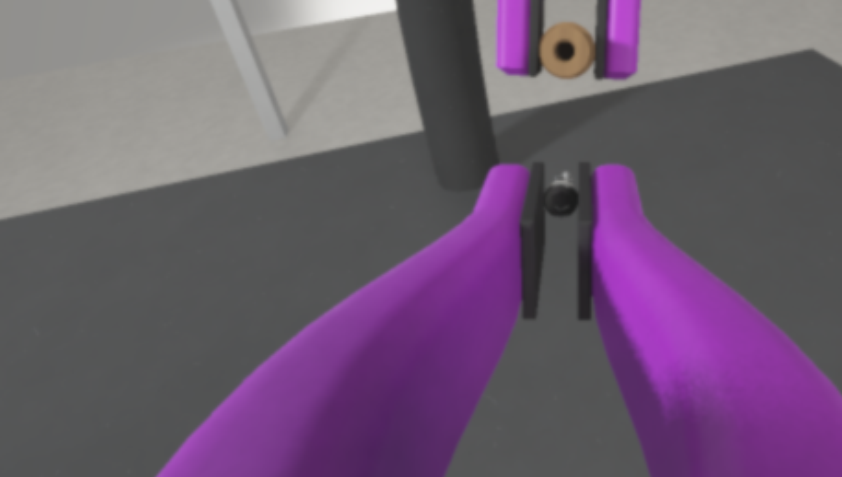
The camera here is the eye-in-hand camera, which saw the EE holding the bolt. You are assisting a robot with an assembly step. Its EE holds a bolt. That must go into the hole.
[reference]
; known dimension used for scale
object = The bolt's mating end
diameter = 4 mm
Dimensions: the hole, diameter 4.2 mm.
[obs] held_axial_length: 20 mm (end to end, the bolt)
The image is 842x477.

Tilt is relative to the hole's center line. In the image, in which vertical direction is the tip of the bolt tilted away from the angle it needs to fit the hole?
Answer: Down
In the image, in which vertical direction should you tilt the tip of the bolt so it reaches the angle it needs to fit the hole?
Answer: Up
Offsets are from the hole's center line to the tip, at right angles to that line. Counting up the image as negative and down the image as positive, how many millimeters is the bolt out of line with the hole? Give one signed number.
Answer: +27.0 mm
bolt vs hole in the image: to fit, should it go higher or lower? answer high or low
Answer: high
